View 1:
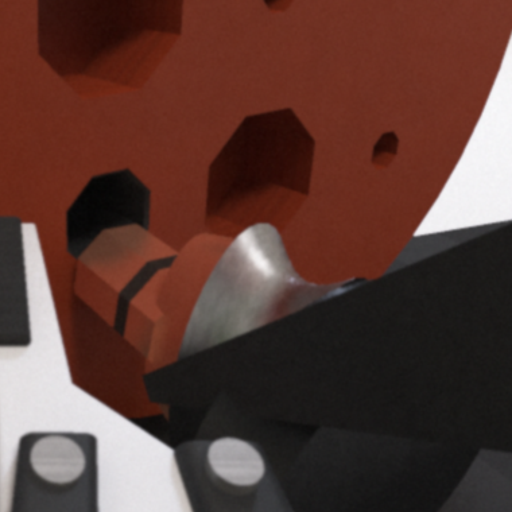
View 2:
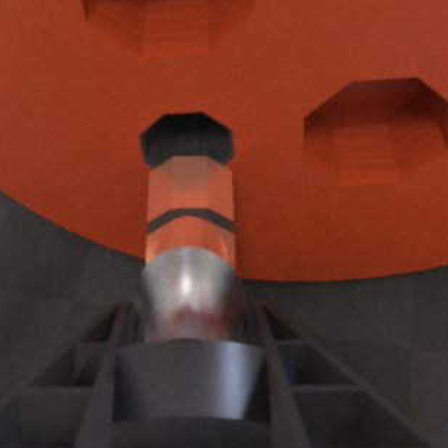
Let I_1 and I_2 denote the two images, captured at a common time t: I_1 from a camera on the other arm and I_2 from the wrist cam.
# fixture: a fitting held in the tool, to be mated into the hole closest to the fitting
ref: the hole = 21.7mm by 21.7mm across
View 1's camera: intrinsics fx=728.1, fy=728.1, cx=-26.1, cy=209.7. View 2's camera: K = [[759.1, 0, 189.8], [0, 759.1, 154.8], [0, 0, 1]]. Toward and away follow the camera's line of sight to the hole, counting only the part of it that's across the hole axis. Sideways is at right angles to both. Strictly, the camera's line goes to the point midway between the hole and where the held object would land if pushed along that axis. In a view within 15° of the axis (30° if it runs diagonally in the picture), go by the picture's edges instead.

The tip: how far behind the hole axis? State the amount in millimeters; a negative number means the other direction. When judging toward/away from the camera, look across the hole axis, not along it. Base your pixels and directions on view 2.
+11.0
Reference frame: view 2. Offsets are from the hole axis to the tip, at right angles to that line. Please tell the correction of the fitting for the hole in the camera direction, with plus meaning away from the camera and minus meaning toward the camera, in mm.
-11.0 mm
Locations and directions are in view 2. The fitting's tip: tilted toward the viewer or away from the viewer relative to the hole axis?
toward
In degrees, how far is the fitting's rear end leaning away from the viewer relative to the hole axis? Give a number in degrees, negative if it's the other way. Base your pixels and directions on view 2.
+7
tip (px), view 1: (112, 265)
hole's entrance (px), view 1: (109, 220)
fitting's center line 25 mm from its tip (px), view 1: (183, 322)
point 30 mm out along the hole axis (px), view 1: (201, 268)
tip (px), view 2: (191, 179)
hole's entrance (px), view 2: (187, 146)
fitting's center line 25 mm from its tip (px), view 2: (191, 262)
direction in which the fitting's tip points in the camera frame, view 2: [0.00, -0.80, 0.61]
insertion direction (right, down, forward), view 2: [0.00, -0.72, 0.69]
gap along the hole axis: 1.4 mm
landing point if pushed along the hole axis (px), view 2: (191, 175)
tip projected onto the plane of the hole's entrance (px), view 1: (108, 263)
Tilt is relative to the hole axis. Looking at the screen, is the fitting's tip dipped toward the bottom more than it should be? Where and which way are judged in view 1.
No
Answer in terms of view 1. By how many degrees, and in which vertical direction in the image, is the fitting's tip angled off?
6° up
